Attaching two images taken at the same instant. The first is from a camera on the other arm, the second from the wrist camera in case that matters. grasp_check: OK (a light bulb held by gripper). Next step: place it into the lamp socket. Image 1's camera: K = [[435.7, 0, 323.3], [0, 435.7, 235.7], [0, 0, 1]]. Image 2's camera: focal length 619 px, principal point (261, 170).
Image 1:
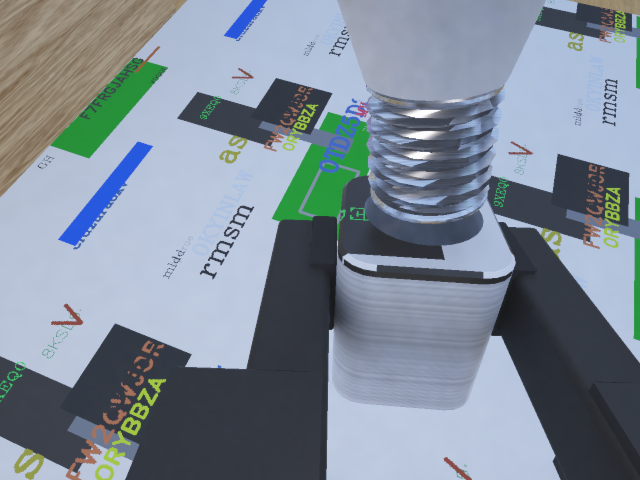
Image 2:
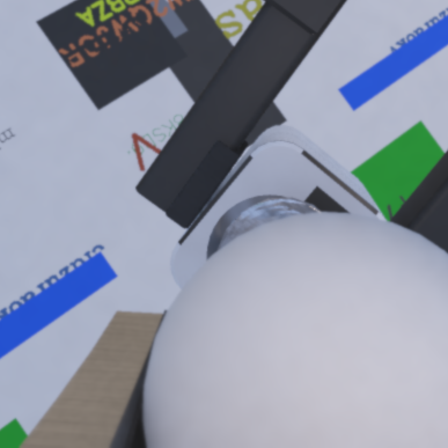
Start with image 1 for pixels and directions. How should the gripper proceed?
Swing the light bulb's back end 5° to the right and 5° further from the camera, pivoting on its leading end. Move the light bulb 3.0 mm further from the camera. Then push it straight in.
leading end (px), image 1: (427, 192)
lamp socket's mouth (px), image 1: (422, 211)
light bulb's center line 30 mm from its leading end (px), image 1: (435, 51)
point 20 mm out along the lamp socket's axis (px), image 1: (437, 130)
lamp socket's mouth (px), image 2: (270, 257)
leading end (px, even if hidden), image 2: (279, 257)
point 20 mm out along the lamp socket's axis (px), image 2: (266, 289)
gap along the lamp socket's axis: 6.7 mm
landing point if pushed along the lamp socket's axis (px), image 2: (280, 248)
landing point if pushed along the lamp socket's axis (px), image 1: (422, 218)
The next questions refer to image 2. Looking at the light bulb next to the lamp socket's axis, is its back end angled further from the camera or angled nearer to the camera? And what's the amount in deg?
0°
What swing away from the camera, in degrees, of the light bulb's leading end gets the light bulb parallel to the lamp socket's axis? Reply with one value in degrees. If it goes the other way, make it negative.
0
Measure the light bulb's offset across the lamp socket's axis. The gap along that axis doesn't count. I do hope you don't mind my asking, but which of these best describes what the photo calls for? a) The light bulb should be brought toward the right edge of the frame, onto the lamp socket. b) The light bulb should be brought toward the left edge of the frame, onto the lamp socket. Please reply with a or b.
b
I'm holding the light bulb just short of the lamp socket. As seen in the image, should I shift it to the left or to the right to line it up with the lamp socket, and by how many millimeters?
To the left, 2.0 mm
